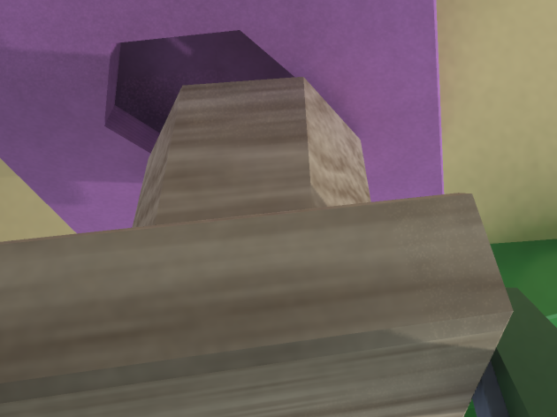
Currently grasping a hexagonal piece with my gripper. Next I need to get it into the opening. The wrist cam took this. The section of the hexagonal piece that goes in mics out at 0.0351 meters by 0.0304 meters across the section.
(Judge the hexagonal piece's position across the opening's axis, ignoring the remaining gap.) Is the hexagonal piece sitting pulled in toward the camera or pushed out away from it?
Pushed out away from the camera, 2.0 mm.

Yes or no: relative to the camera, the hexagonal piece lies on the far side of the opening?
Yes

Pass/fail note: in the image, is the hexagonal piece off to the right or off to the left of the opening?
Off to the right

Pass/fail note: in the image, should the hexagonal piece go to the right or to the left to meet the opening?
To the left

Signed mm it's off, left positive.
-8.1 mm

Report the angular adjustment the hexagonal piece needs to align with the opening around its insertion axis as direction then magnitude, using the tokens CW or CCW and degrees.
CCW 9

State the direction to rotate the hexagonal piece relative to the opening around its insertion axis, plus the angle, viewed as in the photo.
counterclockwise, 9°

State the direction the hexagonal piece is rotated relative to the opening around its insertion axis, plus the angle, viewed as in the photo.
clockwise, 9°

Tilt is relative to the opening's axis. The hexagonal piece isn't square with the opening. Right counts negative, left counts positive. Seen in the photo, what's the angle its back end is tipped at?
-7°

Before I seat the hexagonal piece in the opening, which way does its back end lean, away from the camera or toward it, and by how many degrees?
Toward the camera, by 4 degrees.

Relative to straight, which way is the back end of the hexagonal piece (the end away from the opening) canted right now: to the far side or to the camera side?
Camera side
